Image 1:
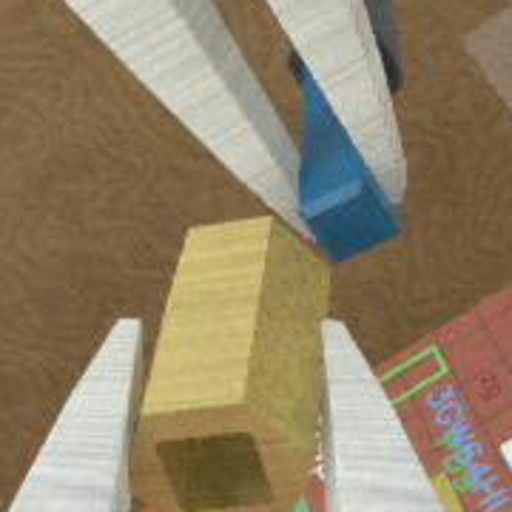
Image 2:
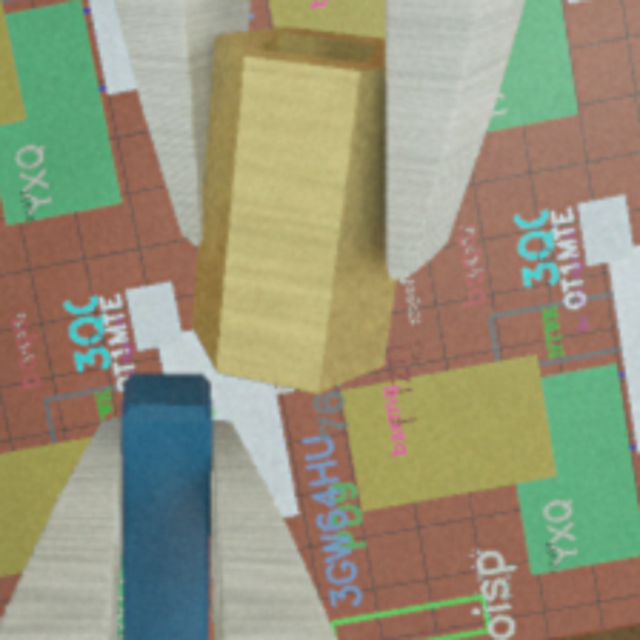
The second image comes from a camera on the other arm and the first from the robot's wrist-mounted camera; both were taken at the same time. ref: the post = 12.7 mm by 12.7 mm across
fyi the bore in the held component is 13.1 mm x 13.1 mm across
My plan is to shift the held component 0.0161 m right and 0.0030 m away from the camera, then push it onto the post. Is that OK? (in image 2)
Not yet. That move goes the wrong way. Tilt the held component's back end 3° left, pivoting on its leading end. Twist it 17° counterclockwise, as seen from its back end. Move the held component 0.0161 m left and 0.0030 m away from the camera. Then push it straight on.
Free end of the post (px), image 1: (348, 227)
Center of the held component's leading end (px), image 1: (249, 279)
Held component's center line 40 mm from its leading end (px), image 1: (216, 468)
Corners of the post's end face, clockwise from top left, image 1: (304, 216), (361, 189), (393, 237), (336, 263)
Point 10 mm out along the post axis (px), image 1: (349, 262)
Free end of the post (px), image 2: (167, 388)
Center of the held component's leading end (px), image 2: (285, 348)
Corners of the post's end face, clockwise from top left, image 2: (131, 371), (203, 371), (205, 407), (128, 406)
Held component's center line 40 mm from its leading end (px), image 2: (319, 54)
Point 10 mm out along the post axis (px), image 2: (167, 324)
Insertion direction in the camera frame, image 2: [-0.01, 0.93, 0.37]
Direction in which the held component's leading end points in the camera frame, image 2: [-0.07, 0.93, 0.36]
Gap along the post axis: 0.0083 m
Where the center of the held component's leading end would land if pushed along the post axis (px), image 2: (282, 402)
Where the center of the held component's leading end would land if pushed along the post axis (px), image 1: (252, 249)
